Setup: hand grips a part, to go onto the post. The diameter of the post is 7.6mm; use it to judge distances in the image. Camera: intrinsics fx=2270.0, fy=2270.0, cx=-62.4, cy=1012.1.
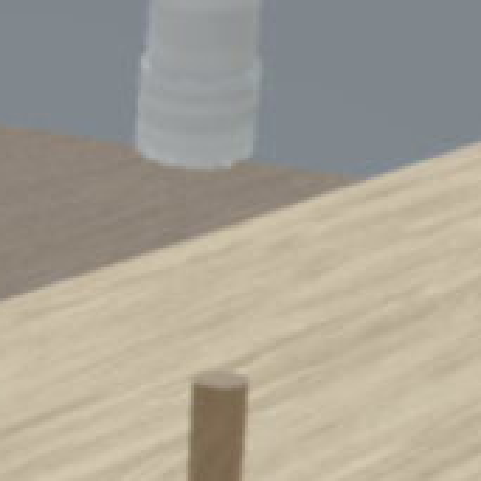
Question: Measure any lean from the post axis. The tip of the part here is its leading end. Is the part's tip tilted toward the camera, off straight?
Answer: No.
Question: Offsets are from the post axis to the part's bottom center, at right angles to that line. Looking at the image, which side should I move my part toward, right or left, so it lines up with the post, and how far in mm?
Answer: Right, 5.2 mm
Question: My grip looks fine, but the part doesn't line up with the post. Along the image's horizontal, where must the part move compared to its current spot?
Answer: To the right of it.
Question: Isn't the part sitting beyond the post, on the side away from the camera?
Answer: No
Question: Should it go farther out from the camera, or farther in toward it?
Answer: Farther out from the camera, 2.8 mm.
